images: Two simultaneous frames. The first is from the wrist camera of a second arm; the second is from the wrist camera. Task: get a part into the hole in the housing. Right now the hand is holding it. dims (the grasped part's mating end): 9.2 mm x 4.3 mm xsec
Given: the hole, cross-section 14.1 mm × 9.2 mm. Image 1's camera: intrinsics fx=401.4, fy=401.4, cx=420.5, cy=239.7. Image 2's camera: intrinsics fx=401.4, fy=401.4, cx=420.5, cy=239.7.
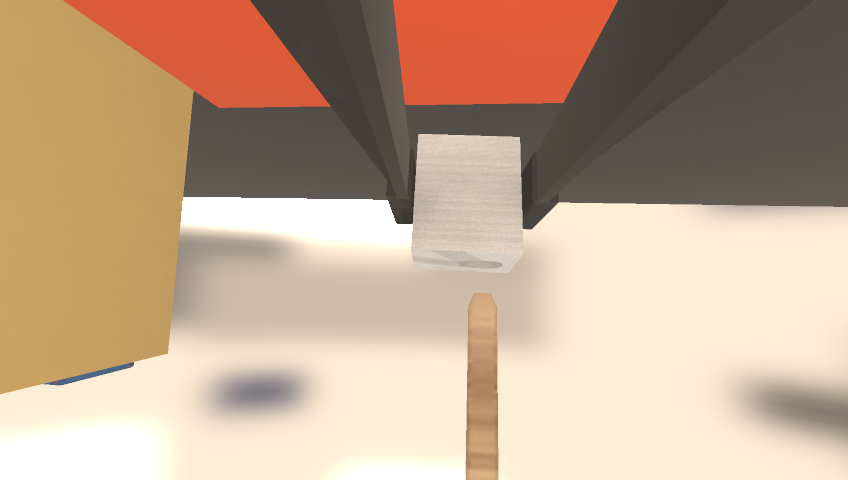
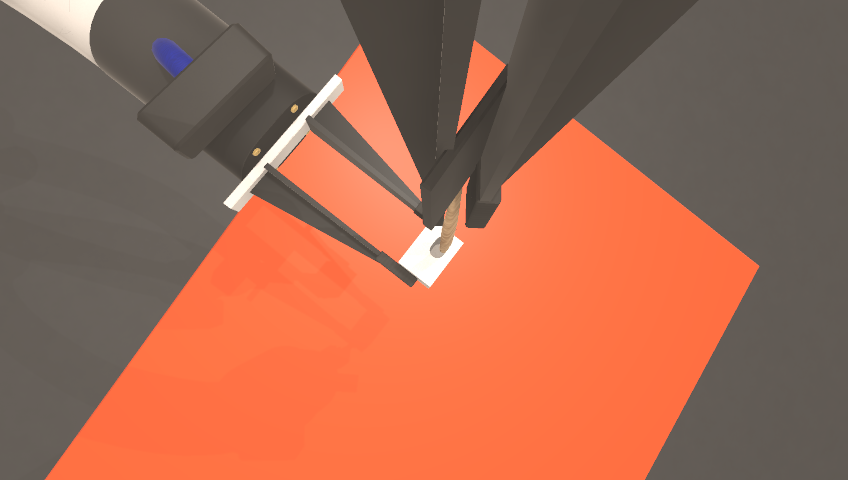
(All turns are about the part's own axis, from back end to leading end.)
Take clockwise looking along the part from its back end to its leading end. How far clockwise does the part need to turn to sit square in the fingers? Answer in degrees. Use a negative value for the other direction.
-32
